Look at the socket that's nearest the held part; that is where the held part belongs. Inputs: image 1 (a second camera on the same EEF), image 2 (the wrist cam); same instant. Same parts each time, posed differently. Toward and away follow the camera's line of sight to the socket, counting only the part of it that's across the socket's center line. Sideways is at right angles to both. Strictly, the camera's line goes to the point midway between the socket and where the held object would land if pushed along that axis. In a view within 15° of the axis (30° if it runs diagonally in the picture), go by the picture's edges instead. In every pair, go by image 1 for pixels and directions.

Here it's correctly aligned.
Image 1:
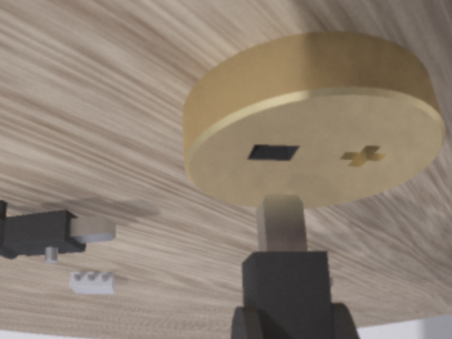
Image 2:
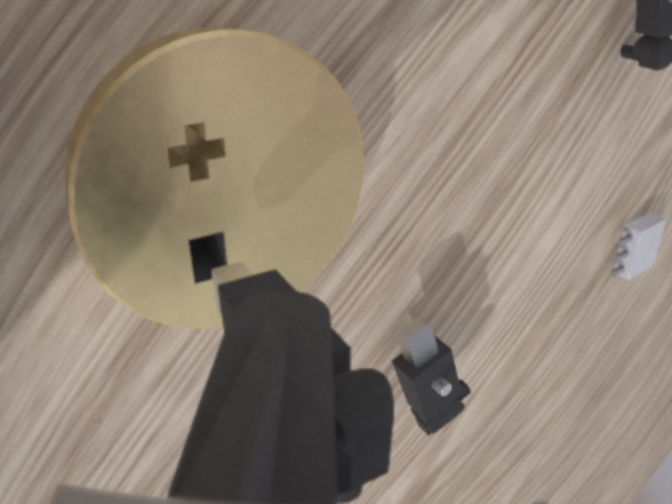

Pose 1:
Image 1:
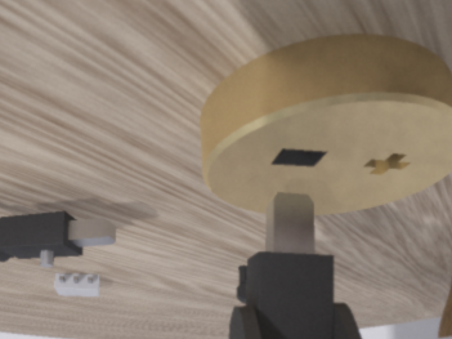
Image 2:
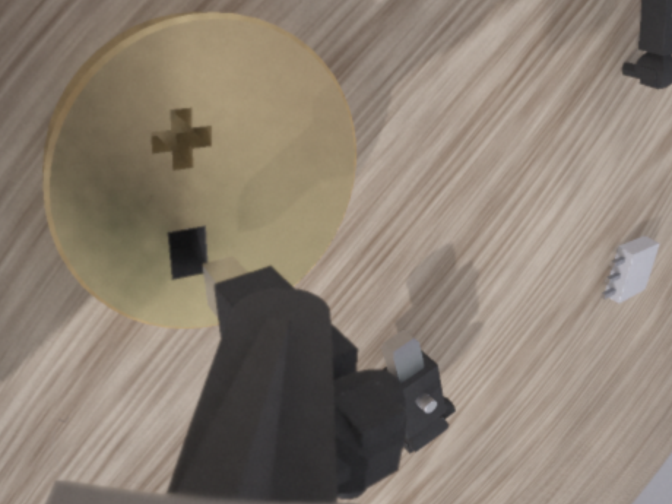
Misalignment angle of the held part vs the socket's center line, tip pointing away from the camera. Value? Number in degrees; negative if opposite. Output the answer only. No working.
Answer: -3
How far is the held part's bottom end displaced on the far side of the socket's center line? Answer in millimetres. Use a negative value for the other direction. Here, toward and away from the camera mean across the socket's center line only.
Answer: 1.9
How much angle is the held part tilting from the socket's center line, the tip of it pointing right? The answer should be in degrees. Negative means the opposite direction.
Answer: 5
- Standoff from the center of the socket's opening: 7.2 mm

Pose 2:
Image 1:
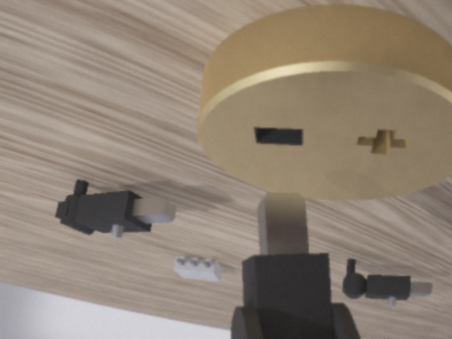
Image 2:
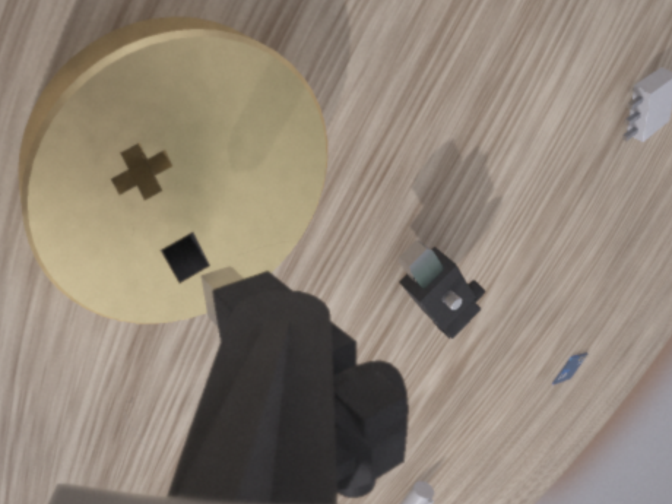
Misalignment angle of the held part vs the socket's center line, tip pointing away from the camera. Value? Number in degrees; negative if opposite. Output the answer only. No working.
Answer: -6
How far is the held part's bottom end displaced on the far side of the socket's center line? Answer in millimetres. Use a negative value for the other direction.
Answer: 1.7
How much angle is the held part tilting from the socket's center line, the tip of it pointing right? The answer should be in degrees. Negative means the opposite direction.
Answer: -9
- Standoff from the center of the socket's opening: 12.1 mm

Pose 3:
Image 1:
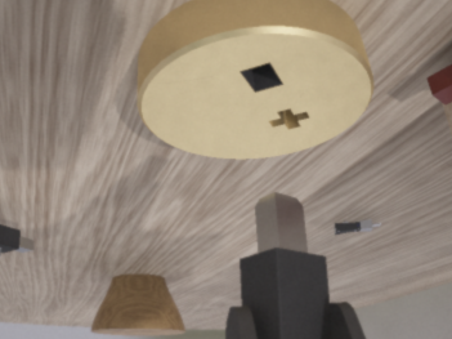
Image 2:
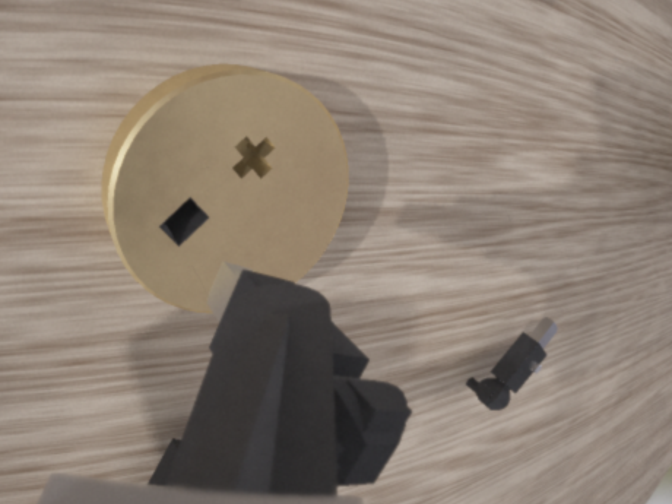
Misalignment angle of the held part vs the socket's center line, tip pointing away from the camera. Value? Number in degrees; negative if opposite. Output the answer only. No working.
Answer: 0
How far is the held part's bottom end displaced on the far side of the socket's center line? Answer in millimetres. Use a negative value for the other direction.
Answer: -0.2
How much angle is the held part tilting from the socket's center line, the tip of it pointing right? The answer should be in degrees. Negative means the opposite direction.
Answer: 0
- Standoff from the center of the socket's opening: 29.6 mm
